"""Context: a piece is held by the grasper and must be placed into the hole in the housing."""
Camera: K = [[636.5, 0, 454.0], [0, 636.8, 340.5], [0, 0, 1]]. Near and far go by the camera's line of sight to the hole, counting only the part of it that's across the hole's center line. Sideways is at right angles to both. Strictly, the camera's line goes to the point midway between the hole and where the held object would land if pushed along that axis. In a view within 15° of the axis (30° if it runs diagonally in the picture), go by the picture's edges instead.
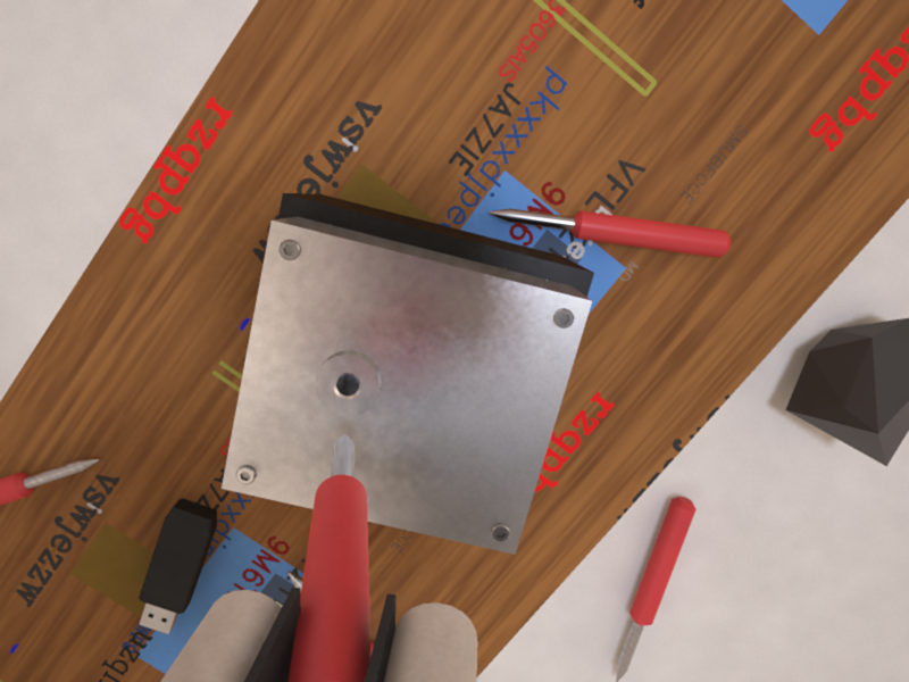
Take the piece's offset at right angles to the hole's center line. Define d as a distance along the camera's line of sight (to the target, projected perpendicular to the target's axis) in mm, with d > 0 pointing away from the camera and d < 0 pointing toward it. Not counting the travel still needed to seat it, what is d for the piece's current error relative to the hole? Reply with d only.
8.4

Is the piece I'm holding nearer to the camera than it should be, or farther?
It's farther than it should be.

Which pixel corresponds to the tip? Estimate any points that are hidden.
(344, 435)

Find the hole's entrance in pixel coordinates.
(347, 386)

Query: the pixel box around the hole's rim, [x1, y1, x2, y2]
[335, 375, 358, 396]

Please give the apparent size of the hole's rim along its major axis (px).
23

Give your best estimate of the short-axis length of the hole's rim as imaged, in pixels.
22

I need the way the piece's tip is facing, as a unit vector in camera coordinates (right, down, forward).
[-0.14, -0.23, 0.96]

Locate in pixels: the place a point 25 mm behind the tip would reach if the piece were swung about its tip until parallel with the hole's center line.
(323, 483)

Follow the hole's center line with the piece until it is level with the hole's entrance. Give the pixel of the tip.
(349, 424)

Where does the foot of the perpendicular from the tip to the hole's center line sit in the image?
(342, 395)

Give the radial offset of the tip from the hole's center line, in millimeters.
9.5
